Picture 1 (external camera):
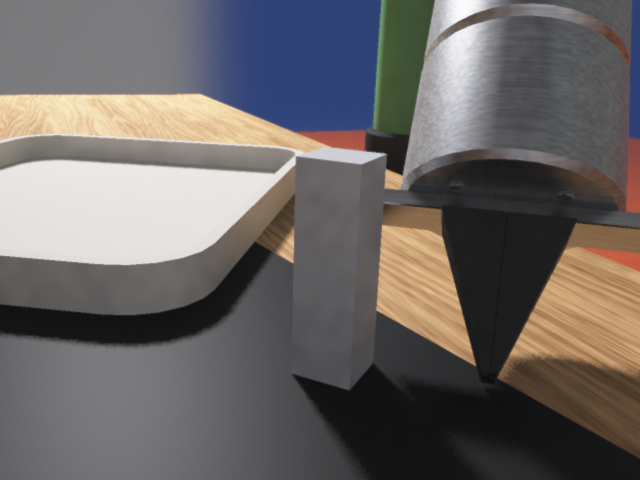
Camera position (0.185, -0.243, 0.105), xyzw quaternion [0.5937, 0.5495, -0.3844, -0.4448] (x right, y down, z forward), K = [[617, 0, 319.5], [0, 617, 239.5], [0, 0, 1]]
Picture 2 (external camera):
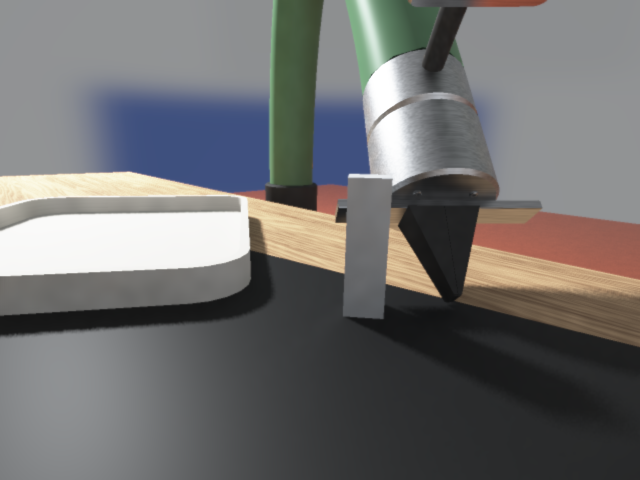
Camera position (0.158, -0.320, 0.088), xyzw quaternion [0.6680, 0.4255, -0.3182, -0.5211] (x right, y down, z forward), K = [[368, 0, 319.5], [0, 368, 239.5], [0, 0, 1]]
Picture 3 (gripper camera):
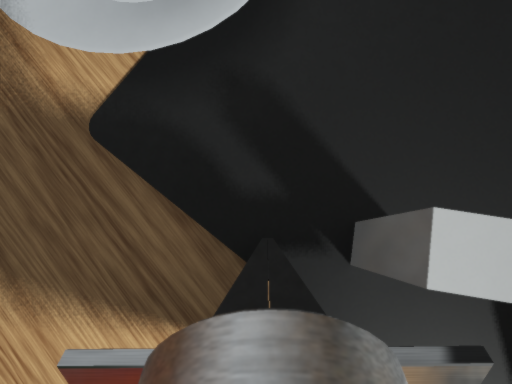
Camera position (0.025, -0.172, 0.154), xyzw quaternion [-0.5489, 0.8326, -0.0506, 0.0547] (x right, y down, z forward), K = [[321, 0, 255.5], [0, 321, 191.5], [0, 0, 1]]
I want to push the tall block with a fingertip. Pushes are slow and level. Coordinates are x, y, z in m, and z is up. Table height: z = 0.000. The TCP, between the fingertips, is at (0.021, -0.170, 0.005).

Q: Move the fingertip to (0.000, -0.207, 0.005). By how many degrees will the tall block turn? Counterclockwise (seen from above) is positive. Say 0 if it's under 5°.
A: 32

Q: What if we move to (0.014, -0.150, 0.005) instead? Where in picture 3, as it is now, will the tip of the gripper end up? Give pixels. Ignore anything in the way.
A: (233, 279)

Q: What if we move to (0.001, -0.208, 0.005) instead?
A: (362, 255)

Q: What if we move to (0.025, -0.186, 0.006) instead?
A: (295, 225)

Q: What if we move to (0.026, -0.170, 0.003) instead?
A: (263, 238)
